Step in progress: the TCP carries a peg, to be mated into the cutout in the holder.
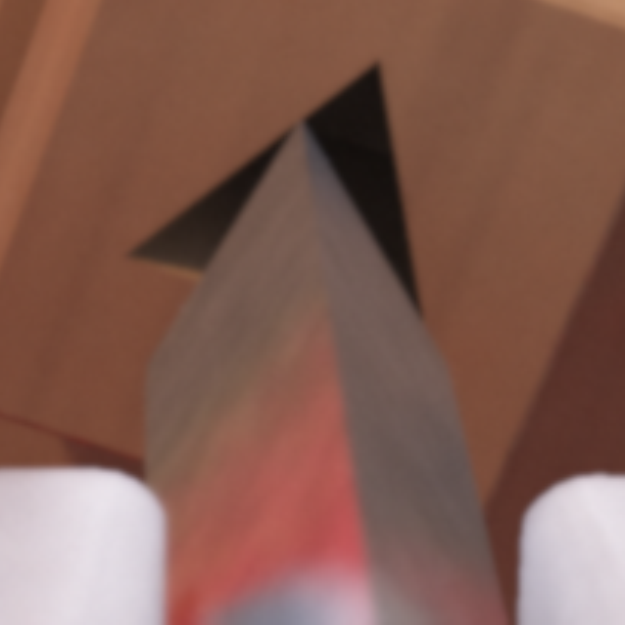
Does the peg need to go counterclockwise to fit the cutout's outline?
No
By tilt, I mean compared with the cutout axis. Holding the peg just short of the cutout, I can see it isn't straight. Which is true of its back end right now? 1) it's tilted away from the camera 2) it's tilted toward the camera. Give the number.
2
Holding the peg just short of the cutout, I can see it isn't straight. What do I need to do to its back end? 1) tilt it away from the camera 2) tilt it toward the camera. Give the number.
1
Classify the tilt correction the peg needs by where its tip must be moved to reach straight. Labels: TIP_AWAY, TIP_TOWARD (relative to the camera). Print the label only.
TIP_TOWARD
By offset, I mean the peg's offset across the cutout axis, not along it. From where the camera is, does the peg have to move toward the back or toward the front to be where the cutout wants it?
back
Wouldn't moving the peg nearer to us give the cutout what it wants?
No
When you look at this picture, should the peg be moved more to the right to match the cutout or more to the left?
right
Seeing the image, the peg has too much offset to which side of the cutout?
The left
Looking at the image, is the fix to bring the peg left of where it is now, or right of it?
The fix is to bring it right.
